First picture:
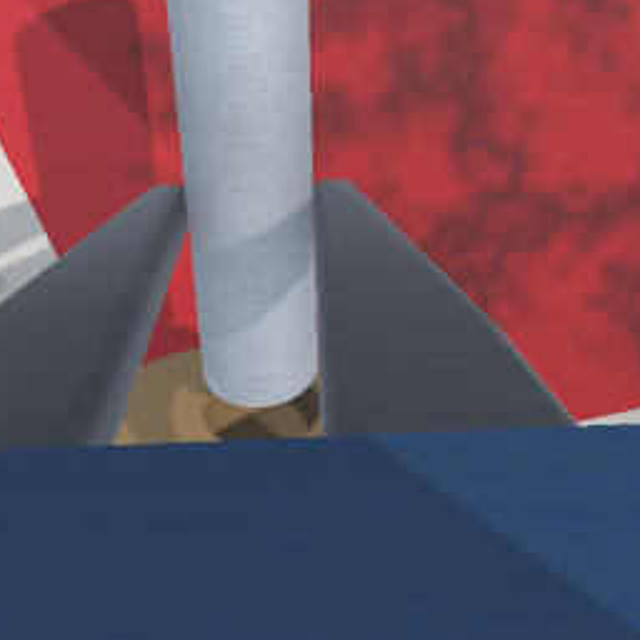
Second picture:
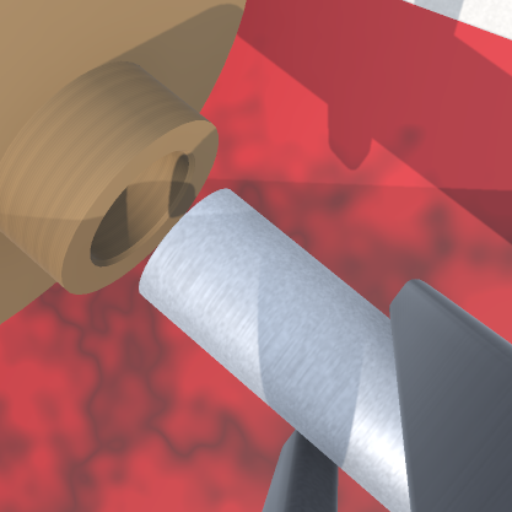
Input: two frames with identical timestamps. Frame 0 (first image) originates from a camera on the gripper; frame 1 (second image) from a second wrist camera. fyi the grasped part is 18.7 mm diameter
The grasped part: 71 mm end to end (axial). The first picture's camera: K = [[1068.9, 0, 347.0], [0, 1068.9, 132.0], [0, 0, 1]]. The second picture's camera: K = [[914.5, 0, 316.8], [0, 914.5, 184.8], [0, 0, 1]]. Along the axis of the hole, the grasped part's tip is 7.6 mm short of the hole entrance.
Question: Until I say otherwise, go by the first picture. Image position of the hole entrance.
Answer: [262, 403]
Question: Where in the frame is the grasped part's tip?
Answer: [260, 365]
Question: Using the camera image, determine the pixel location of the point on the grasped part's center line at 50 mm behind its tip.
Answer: [243, 97]
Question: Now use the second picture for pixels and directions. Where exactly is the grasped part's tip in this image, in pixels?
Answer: [187, 242]
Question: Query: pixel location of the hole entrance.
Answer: [144, 208]
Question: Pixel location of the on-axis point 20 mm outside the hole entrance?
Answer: [253, 300]
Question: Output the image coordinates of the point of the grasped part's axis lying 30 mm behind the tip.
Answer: [357, 385]
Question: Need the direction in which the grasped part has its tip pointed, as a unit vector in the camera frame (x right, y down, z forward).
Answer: [-0.77, -0.60, 0.22]
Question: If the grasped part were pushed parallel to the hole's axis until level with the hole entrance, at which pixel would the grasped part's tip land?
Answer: [147, 209]
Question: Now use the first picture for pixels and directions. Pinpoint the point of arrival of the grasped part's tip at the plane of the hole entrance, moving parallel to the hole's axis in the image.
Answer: [262, 399]
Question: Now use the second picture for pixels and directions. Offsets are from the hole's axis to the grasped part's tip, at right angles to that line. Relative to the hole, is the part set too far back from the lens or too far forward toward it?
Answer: Too far back from the lens, 1 mm.
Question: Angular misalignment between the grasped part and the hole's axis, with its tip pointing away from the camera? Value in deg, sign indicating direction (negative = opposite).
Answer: -0.3
